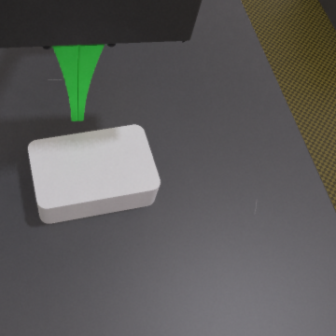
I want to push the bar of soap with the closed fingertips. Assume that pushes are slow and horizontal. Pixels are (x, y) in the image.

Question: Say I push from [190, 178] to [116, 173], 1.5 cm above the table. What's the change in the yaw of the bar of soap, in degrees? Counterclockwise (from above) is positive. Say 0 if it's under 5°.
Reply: 0
